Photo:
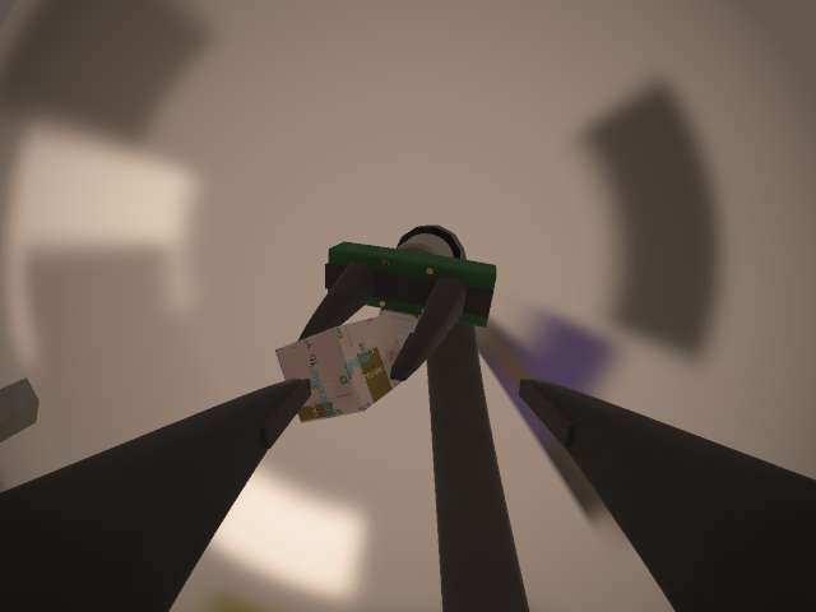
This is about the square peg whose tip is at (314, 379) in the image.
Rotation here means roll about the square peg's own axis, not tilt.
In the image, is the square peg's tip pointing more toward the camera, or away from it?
Toward

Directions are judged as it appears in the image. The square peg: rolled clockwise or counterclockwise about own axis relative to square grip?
Counterclockwise
